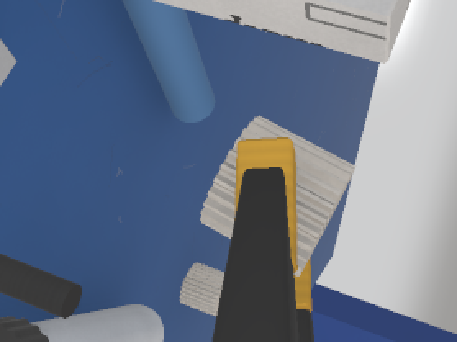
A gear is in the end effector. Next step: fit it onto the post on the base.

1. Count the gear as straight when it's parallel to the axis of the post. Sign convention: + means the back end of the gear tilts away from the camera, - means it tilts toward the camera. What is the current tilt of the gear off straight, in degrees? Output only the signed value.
+8.4

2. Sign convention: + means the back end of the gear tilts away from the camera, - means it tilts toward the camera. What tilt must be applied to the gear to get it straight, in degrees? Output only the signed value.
-8.4

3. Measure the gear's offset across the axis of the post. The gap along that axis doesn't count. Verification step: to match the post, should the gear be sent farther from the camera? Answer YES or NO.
NO

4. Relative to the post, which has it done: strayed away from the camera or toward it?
away

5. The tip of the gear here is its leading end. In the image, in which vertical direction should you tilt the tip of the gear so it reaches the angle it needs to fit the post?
Down

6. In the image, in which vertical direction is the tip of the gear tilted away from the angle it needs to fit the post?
Up

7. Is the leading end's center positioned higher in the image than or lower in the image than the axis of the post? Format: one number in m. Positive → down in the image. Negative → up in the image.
-0.0271

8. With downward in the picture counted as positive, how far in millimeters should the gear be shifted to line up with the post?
+27.1 mm

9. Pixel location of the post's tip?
[71, 301]

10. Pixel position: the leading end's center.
[231, 168]

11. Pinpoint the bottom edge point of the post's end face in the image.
[64, 318]

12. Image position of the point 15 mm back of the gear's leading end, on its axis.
[310, 211]

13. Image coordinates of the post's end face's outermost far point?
[79, 302]

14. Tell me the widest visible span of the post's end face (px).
37 px

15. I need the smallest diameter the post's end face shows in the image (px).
15 px

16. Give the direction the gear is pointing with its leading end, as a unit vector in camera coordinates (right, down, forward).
[-0.88, -0.45, 0.15]

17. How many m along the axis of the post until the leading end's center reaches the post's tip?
0.0117 m

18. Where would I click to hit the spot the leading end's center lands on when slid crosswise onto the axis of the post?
[142, 329]

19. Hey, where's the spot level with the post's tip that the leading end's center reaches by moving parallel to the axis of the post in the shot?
[170, 148]

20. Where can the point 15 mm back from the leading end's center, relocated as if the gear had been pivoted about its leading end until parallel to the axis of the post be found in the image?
[315, 196]
